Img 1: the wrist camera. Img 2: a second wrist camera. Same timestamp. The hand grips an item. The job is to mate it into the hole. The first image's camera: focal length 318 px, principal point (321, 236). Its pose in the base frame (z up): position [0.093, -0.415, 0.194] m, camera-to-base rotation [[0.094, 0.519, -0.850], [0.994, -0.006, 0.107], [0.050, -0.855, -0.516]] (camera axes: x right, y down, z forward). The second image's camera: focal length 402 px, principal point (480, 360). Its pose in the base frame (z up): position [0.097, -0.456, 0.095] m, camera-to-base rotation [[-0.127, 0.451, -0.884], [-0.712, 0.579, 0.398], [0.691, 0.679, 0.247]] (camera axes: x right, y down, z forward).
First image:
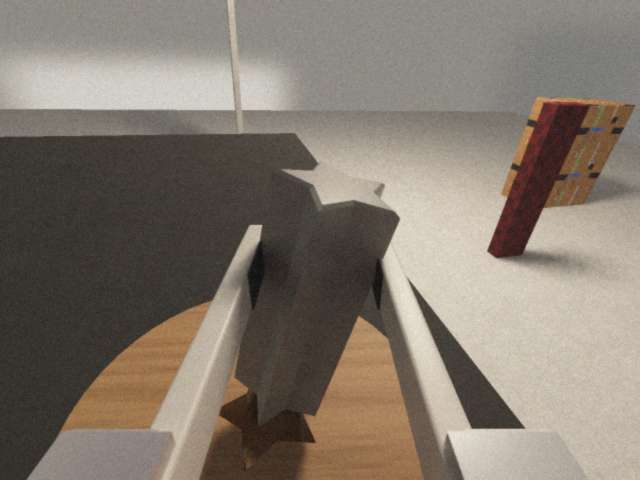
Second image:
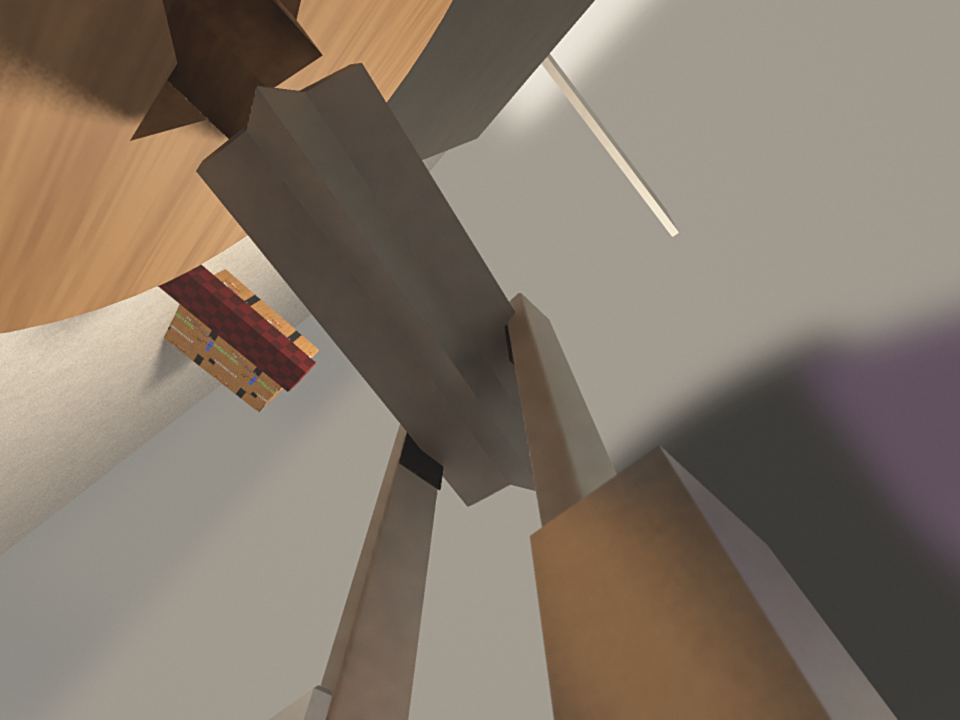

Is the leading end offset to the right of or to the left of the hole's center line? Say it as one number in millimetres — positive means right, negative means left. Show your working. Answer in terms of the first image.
Leading end at (279, 386), hole at (269, 409)
Gap along the axis ≈ 10.0 mm
Pushed straight in, it lands at (279, 398)
Its miss has a component of 10.9 px right
Scale that way ≈ 2.06 px/mm
Offset = 10.9 / 2.06 = 5.3 mm
So: 5.3

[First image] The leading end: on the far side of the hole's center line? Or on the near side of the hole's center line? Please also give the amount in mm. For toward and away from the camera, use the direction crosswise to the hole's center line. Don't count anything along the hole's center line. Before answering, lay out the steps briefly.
The first image: leading end at (279, 386), hole at (269, 409)
The second image: leading end at (283, 121), hole at (241, 59)
Let g be the gap along the axis, d the offset away from the first image's camera, and s the offset to the right in the first image
s ≈ 5.3 mm
In the first image it looks 9.3 mm out along the axis: 0.51 g + 0.86 d - 0.03 s = 9.3
In the second image it looks 12.0 mm out along the axis: 0.87 g + 0.45 d + 0.19 s = 12.0
Solving: g = 10.0 mm, d = 5.1 mm
So: far side, 5.1 mm

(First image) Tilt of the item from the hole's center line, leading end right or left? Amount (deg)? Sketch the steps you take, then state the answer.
Leading end at (279, 386)
50 mm back along its center line: (301, 312)
If it were straight, that would be at (277, 310)
The difference has a component of 24.4 px right
At about 2.47 px/mm, that's 24.4 / 2.47 = 9.9 mm
Its back end leans asin(9.9 / 50) = 11° that way, so its leading end points left
So: left, 11 degrees

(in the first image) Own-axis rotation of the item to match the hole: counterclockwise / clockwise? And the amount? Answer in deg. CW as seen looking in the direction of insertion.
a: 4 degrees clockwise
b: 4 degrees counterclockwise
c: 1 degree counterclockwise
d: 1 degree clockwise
b
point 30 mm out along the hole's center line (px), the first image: (267, 370)
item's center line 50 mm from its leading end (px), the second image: (412, 303)
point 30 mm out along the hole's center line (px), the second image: (354, 175)
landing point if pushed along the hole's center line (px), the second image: (247, 84)
